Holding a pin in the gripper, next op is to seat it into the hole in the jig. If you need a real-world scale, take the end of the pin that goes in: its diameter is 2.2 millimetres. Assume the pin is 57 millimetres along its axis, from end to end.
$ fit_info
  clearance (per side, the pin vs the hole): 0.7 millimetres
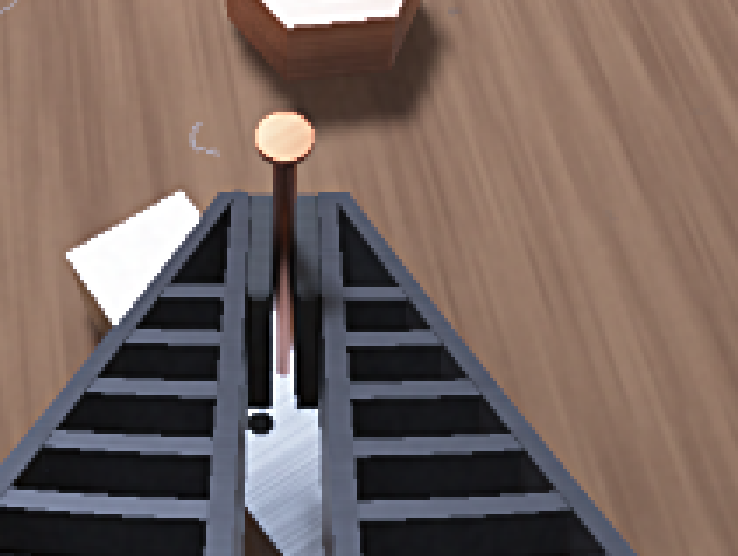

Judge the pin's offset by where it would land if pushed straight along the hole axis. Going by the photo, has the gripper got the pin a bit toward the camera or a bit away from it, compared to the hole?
A bit away from the camera, 0.9 mm.

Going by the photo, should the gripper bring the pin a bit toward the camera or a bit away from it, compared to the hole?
A bit toward the camera, 0.9 mm.

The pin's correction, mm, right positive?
-3.0 mm

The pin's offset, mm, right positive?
3.0 mm
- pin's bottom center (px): (283, 376)
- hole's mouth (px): (260, 423)
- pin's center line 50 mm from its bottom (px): (284, 177)
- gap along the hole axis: 15.5 mm
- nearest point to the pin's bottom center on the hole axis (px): (258, 384)
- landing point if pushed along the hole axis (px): (283, 416)
